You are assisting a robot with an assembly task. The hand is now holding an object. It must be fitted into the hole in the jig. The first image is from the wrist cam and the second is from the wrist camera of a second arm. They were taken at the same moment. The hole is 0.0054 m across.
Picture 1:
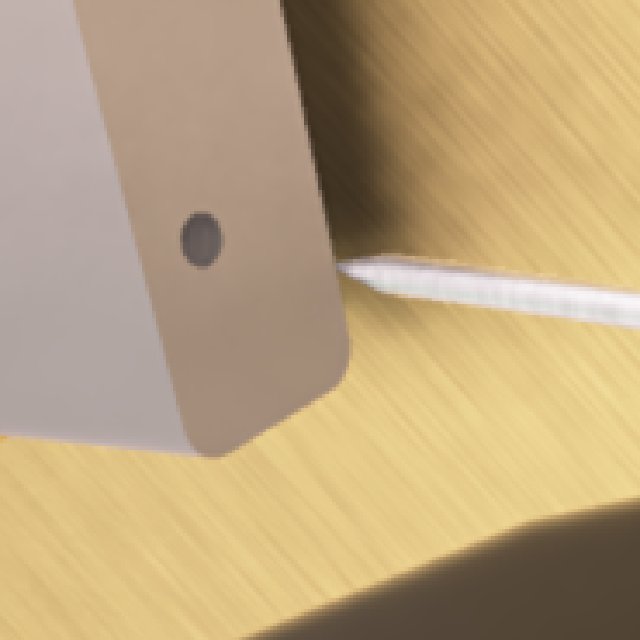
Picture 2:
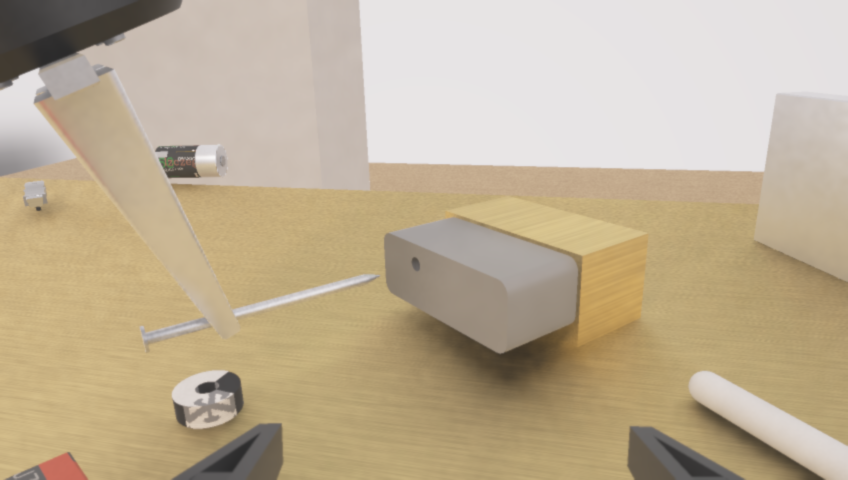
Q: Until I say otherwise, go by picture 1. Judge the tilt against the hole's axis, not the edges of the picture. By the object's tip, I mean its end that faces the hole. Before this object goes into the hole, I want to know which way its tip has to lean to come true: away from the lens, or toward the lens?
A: Away from the lens

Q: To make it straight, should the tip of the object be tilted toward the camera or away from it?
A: The tip should be tilted 4° away from the camera.

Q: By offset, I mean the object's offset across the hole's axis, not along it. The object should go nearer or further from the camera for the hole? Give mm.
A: Nearer, 2.4 mm.

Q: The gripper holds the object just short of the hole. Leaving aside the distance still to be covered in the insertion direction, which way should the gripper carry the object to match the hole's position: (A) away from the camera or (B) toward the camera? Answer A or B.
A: B

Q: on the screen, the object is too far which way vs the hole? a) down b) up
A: a

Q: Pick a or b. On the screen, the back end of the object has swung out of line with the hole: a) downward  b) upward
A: a

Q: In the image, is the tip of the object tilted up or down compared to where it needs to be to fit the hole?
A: up
